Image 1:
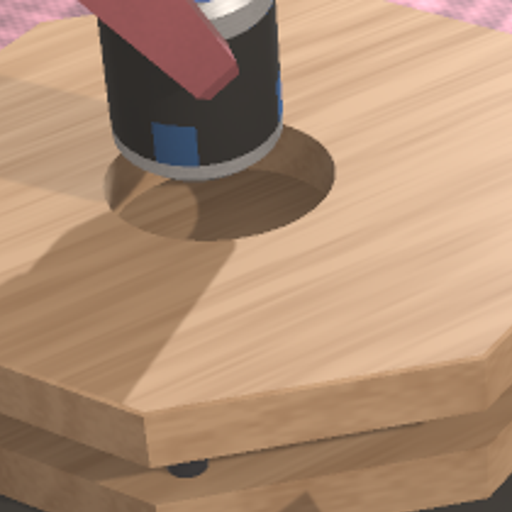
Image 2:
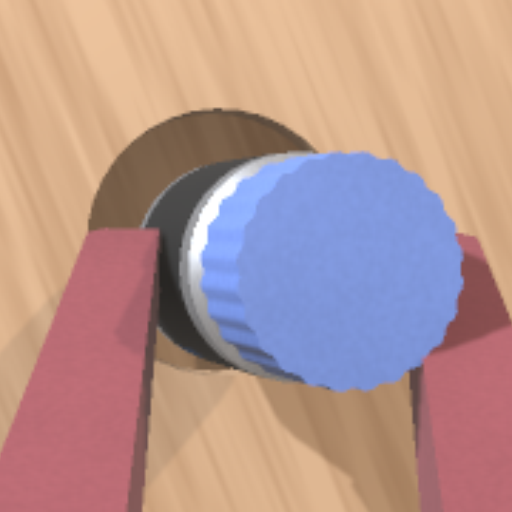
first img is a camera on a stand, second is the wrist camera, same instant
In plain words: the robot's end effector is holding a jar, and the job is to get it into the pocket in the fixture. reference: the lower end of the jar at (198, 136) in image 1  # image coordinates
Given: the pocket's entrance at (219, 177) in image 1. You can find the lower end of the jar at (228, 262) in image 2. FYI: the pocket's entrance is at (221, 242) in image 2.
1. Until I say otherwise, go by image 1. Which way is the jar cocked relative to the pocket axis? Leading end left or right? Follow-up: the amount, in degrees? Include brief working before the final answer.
Leading end at (198, 136)
10 mm back along its center line: (192, 72)
If it were straight, that would be at (191, 65)
The difference has a component of 0.9 px right
At about 8.19 px/mm, that's 0.9 / 8.19 = 0.1 mm
Its rear end leans asin(0.1 / 10) = 1° that way, so its leading end points left
=> left, 1 degree
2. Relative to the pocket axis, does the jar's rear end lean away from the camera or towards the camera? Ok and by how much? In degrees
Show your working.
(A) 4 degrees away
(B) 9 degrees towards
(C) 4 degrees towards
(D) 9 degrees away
If it were straight, the jar would be seen about 60° from end-on
It's seen about 51° from end-on
Its rear end leans 60 - 51 = 9° towards the camera, so its leading end points away from the camera
=> B
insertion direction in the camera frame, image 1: [0.03, 0.76, 0.65]
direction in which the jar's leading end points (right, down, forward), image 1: [0.00, 0.65, 0.76]
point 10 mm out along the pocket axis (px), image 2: (232, 242)
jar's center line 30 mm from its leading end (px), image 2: (317, 269)
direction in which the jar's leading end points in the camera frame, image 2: [-0.28, -0.03, 0.96]
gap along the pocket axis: 6.3 mm
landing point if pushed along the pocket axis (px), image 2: (221, 261)
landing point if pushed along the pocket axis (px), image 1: (203, 179)
